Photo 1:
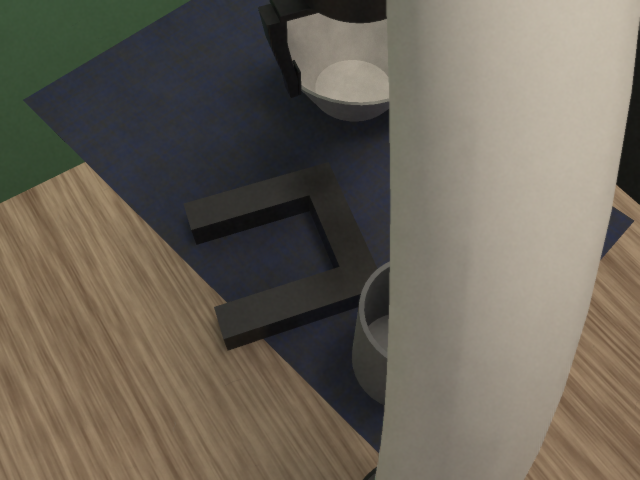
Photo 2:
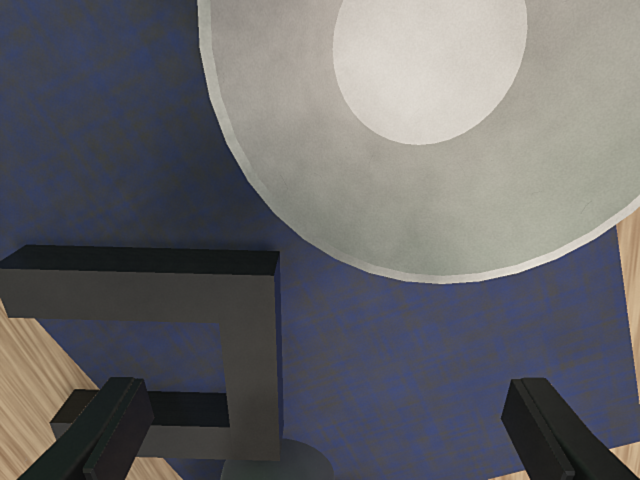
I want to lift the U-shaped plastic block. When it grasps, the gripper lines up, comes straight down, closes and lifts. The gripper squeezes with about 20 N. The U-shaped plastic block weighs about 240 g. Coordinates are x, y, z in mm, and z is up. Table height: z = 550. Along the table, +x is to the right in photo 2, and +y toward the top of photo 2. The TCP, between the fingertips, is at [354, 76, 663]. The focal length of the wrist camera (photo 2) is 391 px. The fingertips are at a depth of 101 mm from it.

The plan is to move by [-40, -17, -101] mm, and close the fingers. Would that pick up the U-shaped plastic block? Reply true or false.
false

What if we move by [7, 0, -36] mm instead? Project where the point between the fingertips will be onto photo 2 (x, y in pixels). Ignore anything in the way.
[347, 315]

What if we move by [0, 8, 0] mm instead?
[327, 375]

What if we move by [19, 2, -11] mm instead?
[393, 361]

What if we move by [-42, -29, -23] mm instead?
[203, 403]
